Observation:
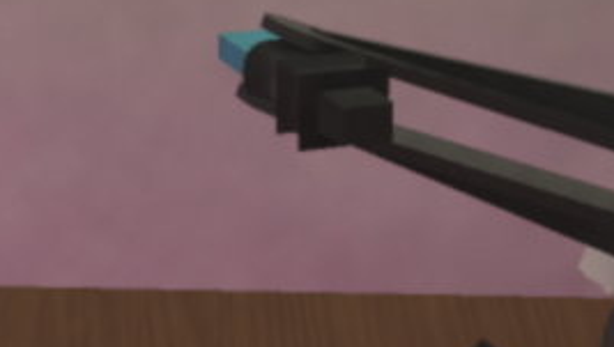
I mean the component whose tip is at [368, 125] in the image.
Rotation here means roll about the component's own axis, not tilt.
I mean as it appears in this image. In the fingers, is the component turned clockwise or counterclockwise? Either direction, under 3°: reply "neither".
counterclockwise
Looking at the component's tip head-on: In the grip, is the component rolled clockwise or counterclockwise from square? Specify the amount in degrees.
22° counterclockwise
